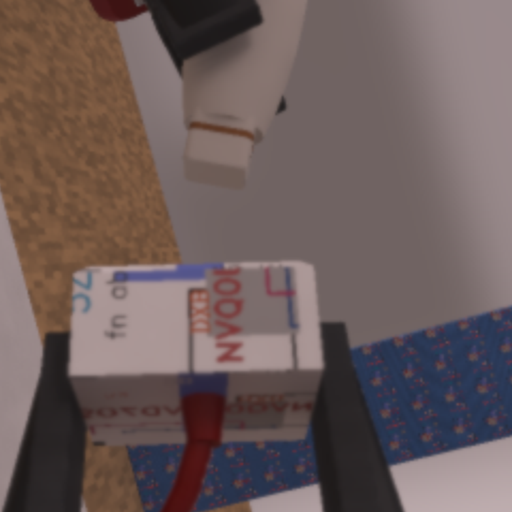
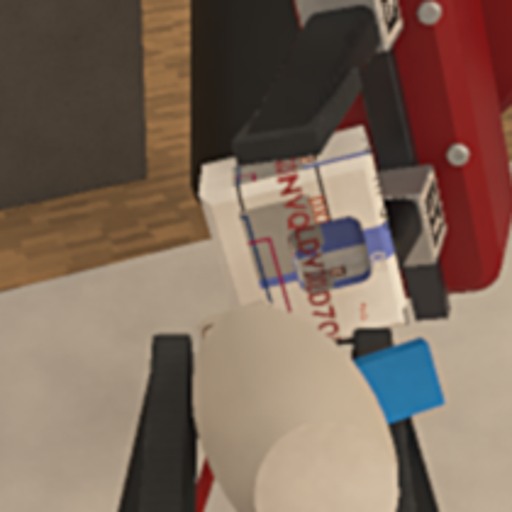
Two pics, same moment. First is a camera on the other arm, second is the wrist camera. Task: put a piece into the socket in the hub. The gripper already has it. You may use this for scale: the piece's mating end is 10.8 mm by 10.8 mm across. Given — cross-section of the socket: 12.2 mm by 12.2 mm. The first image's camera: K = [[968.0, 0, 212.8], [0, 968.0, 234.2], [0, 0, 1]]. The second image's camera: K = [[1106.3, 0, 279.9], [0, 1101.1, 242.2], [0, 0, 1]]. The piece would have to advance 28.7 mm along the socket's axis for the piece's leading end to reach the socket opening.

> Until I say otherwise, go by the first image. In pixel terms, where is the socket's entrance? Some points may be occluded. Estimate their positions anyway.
[200, 292]
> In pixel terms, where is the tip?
[214, 174]
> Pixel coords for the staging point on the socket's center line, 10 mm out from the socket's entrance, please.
[198, 231]
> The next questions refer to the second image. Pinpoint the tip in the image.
[244, 343]
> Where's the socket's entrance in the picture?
[330, 255]
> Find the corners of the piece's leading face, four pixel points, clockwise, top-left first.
[198, 321], [268, 298], [289, 365], [220, 389]
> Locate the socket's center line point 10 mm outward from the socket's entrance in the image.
[334, 282]
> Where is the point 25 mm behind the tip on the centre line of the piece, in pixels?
[271, 393]
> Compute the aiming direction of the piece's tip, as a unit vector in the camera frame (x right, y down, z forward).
[-0.16, -0.14, 0.98]
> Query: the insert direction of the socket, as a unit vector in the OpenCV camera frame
[-0.02, -0.40, 0.92]
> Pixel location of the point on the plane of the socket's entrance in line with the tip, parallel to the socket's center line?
[245, 259]
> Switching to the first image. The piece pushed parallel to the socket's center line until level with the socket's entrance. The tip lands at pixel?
[220, 331]
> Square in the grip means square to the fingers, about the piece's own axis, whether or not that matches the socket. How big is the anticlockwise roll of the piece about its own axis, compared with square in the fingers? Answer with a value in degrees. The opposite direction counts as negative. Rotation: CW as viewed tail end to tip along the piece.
15
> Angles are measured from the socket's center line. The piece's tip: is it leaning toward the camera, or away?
away
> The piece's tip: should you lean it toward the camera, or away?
toward
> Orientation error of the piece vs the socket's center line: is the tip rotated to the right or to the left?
Left
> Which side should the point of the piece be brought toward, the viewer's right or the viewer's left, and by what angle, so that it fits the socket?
The viewer's right, 13°
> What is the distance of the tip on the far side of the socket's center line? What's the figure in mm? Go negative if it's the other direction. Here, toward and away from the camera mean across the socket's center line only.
13.5
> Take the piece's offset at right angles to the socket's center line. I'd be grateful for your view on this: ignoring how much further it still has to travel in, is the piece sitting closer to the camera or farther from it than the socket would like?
farther
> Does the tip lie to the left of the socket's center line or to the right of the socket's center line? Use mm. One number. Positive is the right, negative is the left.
2.7
